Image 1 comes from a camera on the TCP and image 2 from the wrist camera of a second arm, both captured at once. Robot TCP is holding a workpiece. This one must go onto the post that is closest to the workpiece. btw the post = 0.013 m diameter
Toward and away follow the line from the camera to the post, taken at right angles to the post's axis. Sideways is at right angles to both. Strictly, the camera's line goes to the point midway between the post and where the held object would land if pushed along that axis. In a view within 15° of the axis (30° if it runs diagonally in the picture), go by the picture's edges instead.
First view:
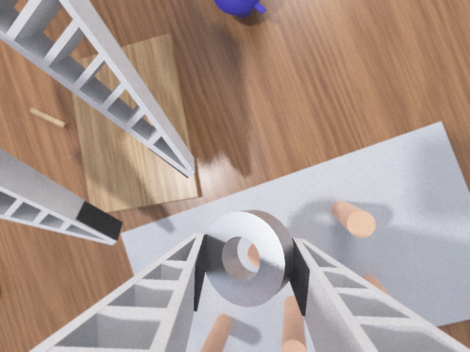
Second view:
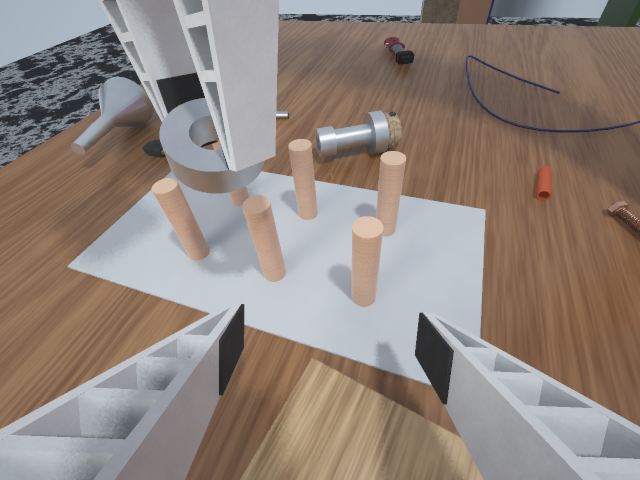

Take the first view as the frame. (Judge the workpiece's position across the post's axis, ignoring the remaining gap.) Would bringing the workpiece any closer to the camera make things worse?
Yes
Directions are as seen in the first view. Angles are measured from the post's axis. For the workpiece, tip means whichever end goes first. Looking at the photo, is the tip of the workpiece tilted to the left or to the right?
To the right.
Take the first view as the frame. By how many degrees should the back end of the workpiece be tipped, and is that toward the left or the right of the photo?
18.6°, toward the right.
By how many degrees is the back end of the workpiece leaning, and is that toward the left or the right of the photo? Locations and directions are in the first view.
18.6°, toward the left.
